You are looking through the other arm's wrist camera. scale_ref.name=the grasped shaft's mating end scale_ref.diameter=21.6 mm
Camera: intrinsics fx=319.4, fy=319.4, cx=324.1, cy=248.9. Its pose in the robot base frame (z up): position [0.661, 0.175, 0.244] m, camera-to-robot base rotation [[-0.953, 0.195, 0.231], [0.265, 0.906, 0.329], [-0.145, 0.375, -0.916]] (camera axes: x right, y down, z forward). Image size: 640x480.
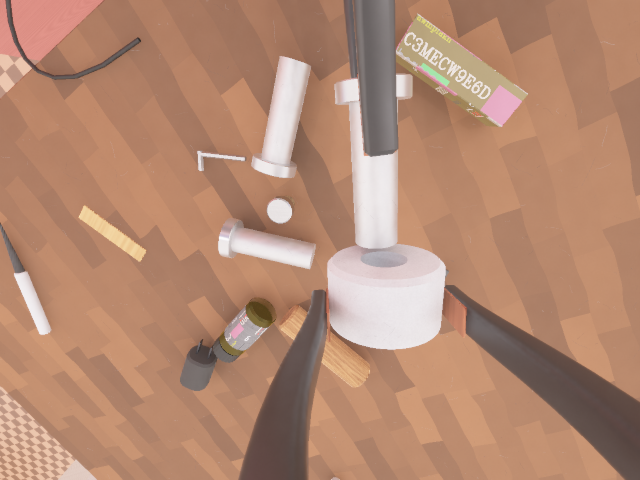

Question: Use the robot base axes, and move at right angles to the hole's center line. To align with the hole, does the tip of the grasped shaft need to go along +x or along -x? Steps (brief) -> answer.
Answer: Move right ≈ 3.8 mm, along [-0.98, 0.22, 0.02]
Move farther from the camera ≈ -11.8 mm, along [0.00, 0.07, -1.00]
x: 3.8 × -0.98 + -11.8 × 0.0 = -3.7 mm
Answer: -x

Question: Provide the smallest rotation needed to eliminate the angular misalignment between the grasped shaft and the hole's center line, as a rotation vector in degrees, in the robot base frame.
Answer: [4, -1, -2]

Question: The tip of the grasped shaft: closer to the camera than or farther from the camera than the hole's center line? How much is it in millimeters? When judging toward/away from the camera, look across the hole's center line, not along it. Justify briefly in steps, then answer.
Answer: Tip at [376, 240], hole at [383, 258]
Gap along the axis ≈ 5.7 mm
Pushed straight in, it lands at [376, 251]
Its miss has a component of 7.6 px farther from the camera
Scale that way ≈ 0.64 px/mm
Offset = 7.6 / 0.64 = 11.9 mm
Answer: farther, 11.9 mm

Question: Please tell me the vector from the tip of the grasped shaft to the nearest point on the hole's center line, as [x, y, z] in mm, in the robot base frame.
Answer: [-3.7, 0.0, 11.8]

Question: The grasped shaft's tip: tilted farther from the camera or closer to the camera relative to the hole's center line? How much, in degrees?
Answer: farther, 4°

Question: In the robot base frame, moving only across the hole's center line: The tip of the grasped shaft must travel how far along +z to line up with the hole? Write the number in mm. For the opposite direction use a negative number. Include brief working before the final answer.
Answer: Move right ≈ 3.8 mm, along [-0.98, 0.22, 0.02]
Move farther from the camera ≈ -11.8 mm, along [0.00, 0.07, -1.00]
z: 3.8 × 0.02 + -11.8 × -1.0 = 11.9 mm
Answer: 11.9

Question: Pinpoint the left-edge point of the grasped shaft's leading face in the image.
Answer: [355, 241]

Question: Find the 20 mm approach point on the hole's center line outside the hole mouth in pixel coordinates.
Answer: [384, 219]
